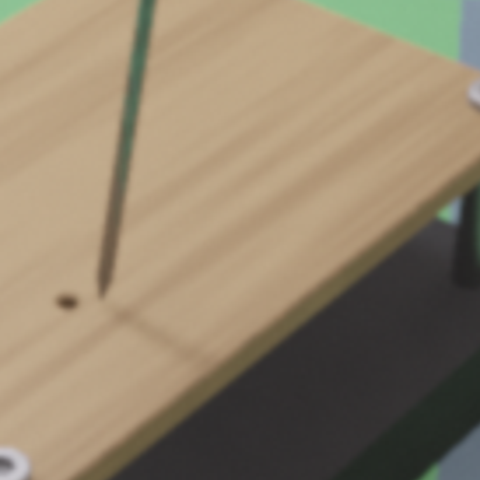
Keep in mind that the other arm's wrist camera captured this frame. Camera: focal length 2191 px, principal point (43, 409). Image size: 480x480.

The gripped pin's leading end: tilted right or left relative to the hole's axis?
Left
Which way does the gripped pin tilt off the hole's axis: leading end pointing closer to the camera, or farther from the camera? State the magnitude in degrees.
Closer, 6°
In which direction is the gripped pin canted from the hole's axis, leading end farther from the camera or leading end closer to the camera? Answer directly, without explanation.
Closer
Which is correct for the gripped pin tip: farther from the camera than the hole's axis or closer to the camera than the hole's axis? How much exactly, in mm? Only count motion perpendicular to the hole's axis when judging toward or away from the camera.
Closer, 0.3 mm
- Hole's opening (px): (68, 301)
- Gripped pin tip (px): (101, 300)
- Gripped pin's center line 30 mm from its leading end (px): (139, 54)
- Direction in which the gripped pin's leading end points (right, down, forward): [-0.12, 0.82, 0.56]
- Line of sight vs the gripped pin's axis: 59°
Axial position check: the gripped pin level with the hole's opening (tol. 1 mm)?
Yes
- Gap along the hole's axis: 0.2 mm
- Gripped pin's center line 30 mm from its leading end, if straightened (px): (100, 67)
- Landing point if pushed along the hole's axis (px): (101, 302)
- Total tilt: 10°
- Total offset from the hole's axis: 3.6 mm
